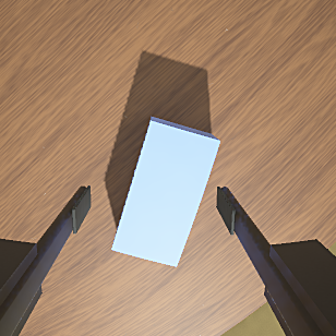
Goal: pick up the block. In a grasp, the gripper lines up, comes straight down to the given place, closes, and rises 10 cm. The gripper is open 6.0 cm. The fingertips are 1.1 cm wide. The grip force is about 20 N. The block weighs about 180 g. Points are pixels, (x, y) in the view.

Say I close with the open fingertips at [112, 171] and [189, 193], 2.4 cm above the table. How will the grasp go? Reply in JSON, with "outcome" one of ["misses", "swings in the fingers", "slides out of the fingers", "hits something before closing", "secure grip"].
{"outcome": "hits something before closing"}
